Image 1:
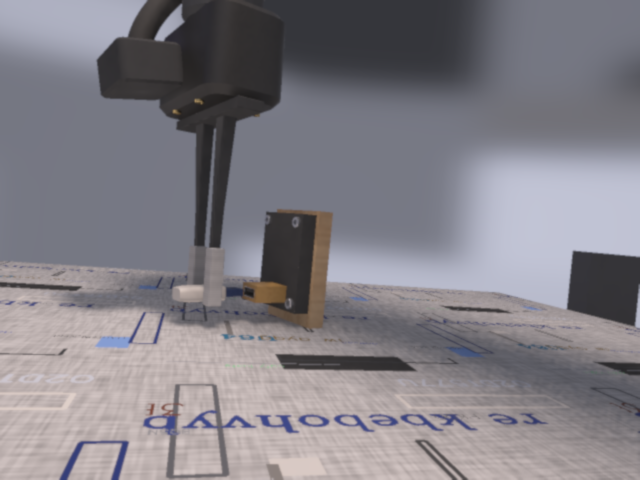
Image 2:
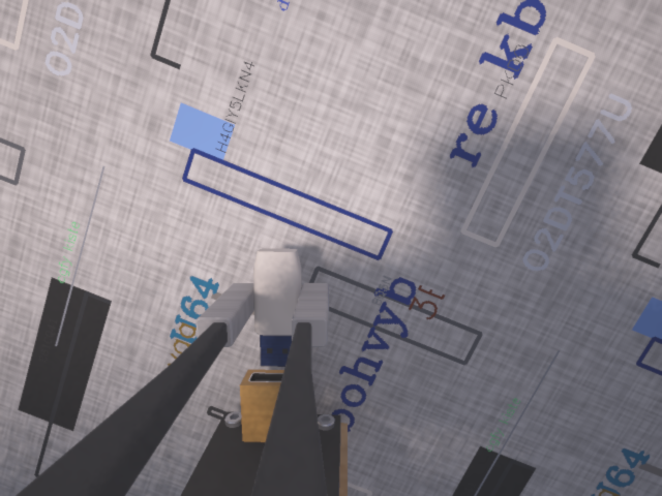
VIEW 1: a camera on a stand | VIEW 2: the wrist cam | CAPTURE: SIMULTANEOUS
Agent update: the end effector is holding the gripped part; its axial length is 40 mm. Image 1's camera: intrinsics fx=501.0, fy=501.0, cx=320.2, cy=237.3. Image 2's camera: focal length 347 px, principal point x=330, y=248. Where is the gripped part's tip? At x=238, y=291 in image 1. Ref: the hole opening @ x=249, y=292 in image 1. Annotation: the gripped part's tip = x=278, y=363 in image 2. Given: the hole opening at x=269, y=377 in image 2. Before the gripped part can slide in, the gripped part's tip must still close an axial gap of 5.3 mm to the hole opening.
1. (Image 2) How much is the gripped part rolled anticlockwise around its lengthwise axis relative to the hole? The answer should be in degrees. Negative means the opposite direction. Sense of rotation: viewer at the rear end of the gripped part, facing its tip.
2
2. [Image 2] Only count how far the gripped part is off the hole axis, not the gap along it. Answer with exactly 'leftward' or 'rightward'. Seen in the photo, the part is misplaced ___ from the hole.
rightward
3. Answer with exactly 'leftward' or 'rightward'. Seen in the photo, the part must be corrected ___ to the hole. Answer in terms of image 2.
leftward
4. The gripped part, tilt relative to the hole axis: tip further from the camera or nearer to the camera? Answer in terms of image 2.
Nearer
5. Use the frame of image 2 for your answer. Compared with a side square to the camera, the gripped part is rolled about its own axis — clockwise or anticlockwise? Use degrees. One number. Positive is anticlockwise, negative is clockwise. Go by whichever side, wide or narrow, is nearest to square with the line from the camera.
-9
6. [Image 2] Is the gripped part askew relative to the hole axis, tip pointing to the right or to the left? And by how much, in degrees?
Left, 1°
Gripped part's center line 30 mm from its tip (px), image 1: x=192, y=293
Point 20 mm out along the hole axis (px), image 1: x=219, y=292
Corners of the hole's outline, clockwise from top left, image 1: x=244, y=286, x=254, y=289, x=253, y=298, x=244, y=294
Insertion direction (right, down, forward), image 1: [0.80, 0.06, 0.60]
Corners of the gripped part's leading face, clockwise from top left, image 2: x=262, y=360, x=296, y=360, x=295, y=367, x=260, y=366
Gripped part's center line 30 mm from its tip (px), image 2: x=277, y=279
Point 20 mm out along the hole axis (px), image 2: x=267, y=323
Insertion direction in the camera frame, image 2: [0.00, 0.98, 0.18]
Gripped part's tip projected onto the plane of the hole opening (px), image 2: x=279, y=377
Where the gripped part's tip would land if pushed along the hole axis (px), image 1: x=246, y=291
